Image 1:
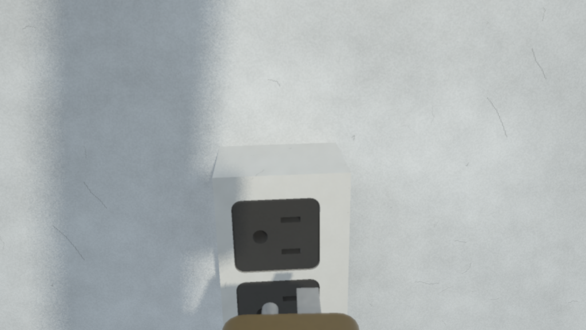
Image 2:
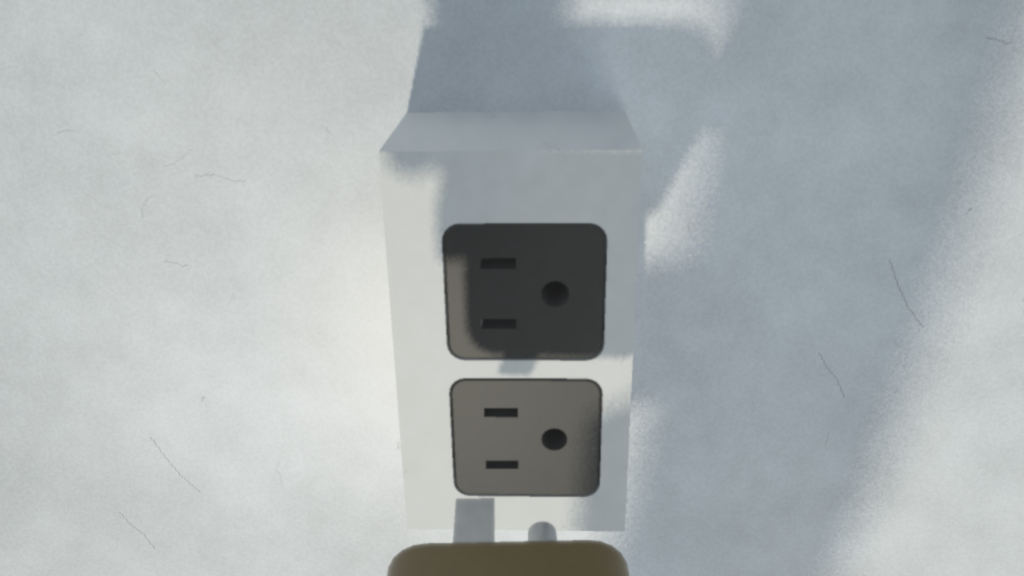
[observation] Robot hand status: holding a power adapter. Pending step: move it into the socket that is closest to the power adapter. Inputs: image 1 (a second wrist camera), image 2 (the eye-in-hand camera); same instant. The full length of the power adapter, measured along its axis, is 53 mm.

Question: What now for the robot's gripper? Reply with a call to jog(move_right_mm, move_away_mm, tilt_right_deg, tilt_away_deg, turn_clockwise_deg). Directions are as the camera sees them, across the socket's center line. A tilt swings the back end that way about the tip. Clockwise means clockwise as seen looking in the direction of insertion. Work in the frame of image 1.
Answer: jog(-2.3, -4.9, 3, -1, 0)
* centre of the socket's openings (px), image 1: (276, 236)
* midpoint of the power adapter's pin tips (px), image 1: (290, 307)
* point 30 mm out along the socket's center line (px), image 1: (280, 282)
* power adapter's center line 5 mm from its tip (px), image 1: (290, 318)
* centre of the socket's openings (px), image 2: (526, 439)
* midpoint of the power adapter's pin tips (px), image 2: (506, 532)
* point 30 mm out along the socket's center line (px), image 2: (523, 532)
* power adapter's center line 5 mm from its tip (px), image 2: (507, 551)
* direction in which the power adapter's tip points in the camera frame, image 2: [-0.01, -0.37, 0.93]
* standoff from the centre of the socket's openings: 36 mm
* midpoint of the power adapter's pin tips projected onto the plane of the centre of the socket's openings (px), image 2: (513, 419)
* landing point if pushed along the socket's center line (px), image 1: (283, 247)
